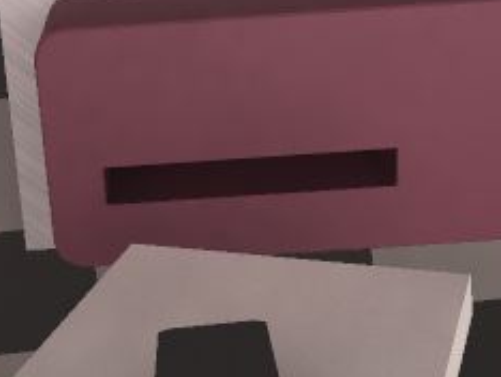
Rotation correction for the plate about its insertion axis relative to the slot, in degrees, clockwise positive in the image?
+3
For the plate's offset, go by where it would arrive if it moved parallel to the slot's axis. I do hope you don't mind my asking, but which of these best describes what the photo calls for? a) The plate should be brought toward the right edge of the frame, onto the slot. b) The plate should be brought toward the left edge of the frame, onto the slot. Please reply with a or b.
b
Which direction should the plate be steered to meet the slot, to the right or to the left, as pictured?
It should be steered to the left.
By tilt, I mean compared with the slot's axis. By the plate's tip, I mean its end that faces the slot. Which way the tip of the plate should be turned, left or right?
It should be turned to the left.
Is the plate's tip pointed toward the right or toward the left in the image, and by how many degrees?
Toward the right, 24°
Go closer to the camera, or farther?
Closer.
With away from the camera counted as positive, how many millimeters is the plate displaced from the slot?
1 mm
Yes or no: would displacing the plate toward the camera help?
Yes
